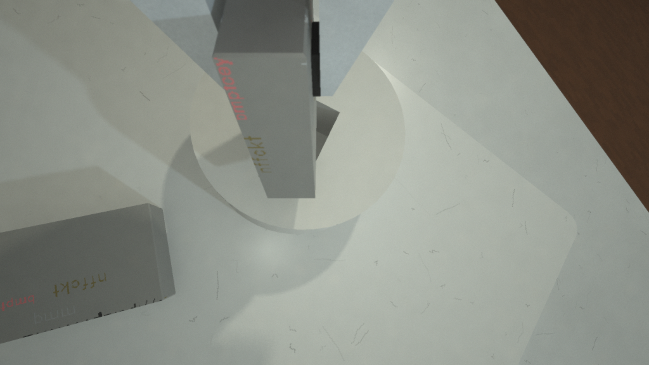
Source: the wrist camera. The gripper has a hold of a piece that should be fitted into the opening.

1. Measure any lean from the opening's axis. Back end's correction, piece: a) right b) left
a

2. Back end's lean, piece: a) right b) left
b

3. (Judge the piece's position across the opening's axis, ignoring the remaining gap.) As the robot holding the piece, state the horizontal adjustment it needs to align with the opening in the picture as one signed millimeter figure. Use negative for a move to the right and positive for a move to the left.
-1.7 mm

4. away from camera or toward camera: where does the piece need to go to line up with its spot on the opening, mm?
away from camera, 7.2 mm

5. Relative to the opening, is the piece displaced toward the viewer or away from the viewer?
Toward the viewer

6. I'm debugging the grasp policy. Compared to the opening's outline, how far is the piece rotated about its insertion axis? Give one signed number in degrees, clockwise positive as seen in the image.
-23°

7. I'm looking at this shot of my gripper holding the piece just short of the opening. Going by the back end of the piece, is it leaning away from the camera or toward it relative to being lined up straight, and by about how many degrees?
Away from the camera, 13°

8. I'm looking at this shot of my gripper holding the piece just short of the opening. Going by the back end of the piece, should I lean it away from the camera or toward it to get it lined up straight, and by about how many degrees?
Toward the camera, 13°
